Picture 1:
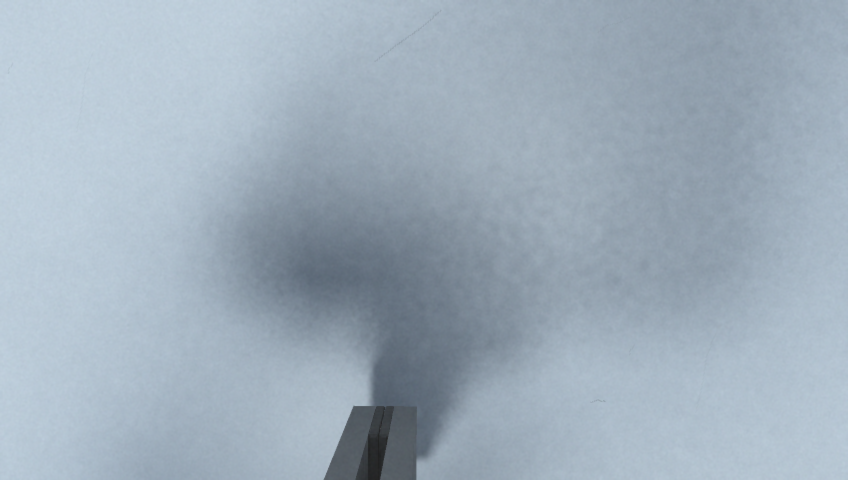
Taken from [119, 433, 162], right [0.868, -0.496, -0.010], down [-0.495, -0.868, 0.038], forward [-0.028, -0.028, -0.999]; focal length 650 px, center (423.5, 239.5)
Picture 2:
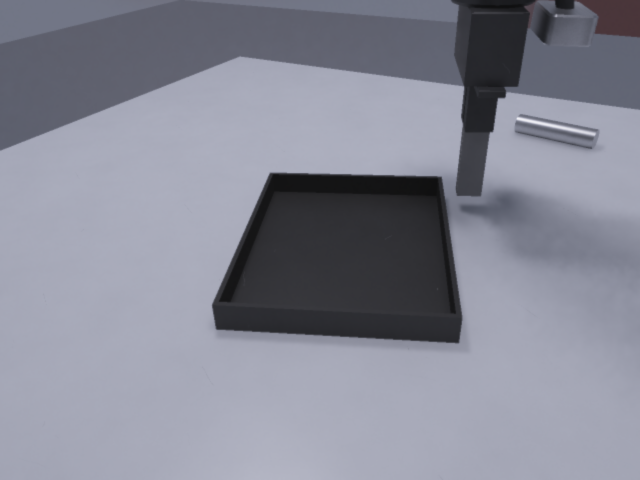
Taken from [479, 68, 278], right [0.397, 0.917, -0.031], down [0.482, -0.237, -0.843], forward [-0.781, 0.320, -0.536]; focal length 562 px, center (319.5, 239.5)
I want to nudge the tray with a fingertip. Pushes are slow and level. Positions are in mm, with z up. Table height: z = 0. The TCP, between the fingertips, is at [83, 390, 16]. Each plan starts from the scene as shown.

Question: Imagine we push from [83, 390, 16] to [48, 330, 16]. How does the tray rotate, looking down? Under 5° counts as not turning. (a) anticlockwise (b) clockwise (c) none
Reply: a

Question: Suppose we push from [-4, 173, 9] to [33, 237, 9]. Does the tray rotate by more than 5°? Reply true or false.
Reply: true

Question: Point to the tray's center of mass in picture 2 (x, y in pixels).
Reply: [346, 247]

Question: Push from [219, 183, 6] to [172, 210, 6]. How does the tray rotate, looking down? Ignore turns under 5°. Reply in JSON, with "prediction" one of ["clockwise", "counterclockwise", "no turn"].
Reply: {"prediction": "no turn"}

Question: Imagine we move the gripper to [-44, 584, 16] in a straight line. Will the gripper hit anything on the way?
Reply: Yes

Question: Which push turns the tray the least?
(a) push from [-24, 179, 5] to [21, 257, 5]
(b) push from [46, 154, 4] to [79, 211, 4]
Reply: (b)

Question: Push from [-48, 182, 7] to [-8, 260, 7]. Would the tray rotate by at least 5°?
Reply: Yes

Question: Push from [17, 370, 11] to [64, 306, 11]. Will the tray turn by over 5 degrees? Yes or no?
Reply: No

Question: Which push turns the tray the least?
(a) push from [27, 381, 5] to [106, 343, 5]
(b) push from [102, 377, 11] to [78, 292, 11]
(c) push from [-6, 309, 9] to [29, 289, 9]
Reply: (c)

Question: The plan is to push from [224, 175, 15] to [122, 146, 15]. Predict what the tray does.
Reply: It slides, and turns clockwise by about 25° (seen from above).

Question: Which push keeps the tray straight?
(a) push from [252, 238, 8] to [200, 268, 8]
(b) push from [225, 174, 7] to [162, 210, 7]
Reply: (b)

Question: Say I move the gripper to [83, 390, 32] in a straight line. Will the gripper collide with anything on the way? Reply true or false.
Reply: false

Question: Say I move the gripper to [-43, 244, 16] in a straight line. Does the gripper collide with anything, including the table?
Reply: Yes.
